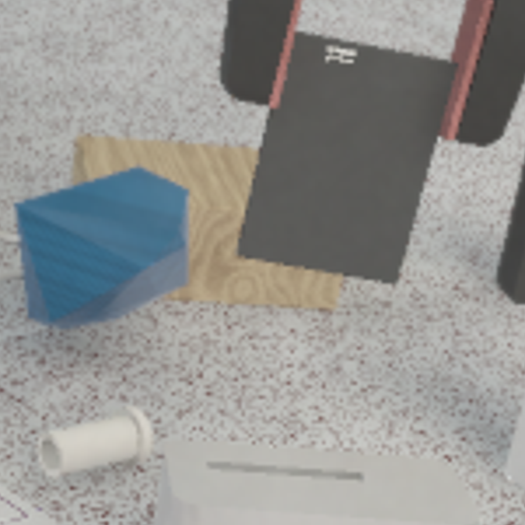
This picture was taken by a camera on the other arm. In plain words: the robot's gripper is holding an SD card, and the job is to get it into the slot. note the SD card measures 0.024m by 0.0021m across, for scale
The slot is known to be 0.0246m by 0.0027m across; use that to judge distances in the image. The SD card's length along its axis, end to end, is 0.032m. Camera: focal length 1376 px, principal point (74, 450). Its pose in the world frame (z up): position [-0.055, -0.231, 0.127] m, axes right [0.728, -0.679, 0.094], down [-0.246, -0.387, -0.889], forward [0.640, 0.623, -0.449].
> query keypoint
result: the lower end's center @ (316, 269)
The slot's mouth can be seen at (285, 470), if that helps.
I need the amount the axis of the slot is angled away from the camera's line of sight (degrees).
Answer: 63.7
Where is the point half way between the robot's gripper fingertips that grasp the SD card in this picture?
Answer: (355, 120)
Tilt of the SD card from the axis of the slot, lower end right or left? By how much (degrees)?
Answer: 3.9 degrees left
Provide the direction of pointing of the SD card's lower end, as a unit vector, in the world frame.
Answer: [-0.13, -0.01, -0.99]
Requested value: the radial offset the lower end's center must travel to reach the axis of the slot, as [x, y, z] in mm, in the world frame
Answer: [-1.0, -1.8, 0.0]
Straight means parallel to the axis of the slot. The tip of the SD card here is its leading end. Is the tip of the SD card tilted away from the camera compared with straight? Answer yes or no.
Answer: no
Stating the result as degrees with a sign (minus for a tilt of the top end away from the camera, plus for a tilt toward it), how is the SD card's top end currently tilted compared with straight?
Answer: -6.5°
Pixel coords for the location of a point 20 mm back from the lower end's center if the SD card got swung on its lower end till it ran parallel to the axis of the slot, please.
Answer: (341, 133)
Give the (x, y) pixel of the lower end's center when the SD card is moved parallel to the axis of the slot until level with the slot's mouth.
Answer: (280, 464)
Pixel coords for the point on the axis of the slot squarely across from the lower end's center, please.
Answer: (321, 274)
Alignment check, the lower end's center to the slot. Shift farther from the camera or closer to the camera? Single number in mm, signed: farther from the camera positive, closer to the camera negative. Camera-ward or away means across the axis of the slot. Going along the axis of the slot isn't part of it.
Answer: -1.9
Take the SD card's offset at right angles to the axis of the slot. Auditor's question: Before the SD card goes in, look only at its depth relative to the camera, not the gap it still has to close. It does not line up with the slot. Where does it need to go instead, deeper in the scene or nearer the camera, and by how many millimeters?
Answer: Nearer the camera, 1.9 mm
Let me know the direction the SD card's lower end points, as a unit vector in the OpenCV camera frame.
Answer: [-0.18, 0.92, 0.36]
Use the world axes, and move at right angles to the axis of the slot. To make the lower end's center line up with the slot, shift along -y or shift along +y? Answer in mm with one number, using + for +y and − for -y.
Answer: -1.8
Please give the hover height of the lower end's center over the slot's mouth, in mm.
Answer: 32.2
